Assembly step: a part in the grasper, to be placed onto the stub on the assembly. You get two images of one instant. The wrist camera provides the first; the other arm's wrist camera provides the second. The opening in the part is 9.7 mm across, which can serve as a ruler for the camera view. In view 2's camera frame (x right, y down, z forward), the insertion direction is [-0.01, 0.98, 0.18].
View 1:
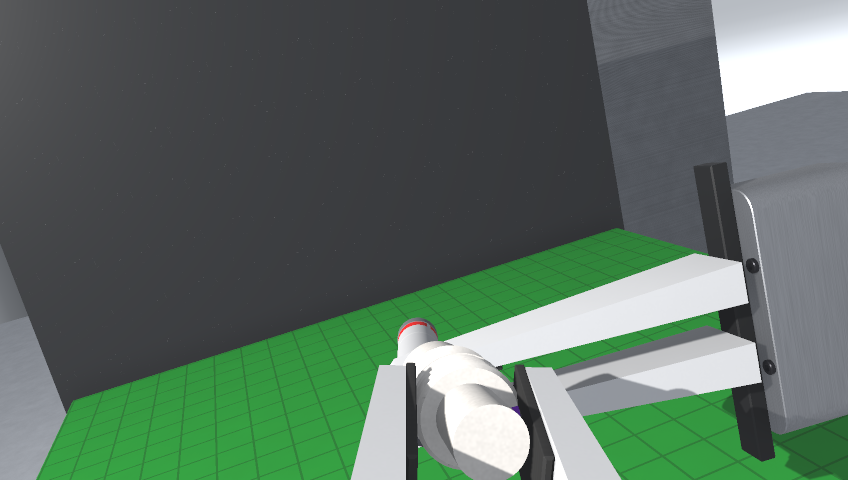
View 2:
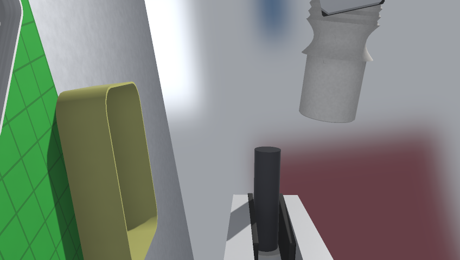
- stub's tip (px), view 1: [424, 430]
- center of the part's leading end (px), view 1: [436, 376]
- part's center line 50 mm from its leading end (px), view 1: [481, 431]
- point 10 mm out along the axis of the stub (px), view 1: [426, 445]
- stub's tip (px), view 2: [267, 149]
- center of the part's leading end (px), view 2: [326, 114]
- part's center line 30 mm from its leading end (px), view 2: [342, 21]
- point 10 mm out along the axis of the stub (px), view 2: [268, 121]
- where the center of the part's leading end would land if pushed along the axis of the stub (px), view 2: [324, 154]
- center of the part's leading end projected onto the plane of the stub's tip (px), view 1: [434, 361]

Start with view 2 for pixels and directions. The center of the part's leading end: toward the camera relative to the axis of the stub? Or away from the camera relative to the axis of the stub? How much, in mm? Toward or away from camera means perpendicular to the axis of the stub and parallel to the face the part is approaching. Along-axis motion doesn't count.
toward, 3.3 mm

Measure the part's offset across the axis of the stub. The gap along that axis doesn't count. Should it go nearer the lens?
No

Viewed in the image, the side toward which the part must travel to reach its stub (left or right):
Left

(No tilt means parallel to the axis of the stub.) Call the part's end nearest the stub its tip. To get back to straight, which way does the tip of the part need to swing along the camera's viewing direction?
Toward the camera

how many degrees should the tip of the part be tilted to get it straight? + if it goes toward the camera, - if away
+7.1°

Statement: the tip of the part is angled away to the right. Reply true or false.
false

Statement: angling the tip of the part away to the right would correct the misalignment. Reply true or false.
true

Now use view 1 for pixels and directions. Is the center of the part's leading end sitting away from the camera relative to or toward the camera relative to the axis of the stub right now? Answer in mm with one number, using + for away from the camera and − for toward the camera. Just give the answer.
-19.1

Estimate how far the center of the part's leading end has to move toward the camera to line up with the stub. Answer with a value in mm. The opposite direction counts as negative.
-19.1
